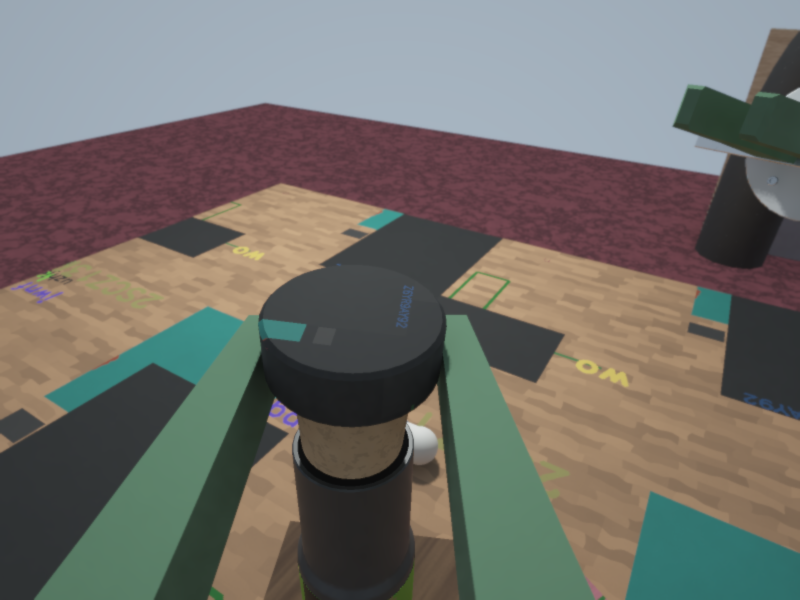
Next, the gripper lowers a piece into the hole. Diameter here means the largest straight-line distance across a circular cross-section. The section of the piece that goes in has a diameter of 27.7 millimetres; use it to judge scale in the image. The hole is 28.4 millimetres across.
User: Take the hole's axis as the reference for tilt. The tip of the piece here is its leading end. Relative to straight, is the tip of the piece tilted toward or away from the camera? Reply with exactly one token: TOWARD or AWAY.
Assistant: AWAY
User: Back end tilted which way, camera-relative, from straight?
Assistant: Toward the camera.
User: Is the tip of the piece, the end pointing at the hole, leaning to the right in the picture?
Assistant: No
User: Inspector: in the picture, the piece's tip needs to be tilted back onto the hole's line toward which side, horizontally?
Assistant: Right
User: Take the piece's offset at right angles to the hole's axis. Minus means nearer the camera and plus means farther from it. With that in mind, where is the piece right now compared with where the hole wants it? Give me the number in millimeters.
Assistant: -1 mm
